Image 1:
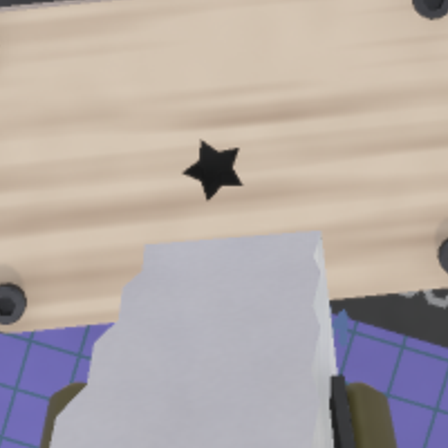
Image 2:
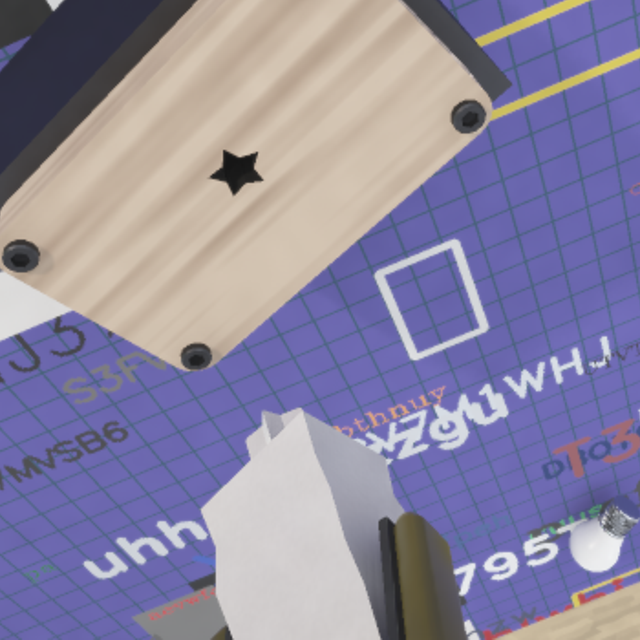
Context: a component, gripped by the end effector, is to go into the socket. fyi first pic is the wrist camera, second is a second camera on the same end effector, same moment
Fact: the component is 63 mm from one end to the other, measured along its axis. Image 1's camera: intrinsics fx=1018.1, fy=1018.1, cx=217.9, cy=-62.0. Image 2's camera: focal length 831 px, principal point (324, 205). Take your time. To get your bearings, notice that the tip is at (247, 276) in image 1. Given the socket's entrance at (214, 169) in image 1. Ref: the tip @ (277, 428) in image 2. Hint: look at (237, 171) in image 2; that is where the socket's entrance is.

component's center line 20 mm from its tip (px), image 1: (231, 354)
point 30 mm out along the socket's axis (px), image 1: (213, 223)
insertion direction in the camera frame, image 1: [0.00, -0.03, 1.00]
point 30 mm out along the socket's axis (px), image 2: (258, 269)
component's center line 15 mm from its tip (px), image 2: (305, 516)
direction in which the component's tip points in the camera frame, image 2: [-0.27, -0.49, 0.83]
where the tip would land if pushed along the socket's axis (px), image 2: (232, 193)
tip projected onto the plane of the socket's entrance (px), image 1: (237, 152)
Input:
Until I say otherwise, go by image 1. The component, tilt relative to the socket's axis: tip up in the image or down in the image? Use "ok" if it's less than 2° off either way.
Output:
ok
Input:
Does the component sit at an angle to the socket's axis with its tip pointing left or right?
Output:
right
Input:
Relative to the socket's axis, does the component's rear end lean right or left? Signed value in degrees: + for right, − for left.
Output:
-6
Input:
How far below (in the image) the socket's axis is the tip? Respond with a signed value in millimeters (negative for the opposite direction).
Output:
-3
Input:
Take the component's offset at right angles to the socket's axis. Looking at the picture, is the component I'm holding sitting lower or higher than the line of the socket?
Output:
higher
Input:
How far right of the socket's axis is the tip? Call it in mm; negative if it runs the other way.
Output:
4
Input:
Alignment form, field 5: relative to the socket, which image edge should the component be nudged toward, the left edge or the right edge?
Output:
Left edge
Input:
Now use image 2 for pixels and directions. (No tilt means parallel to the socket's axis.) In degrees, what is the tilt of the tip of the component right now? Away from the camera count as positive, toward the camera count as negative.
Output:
+4°
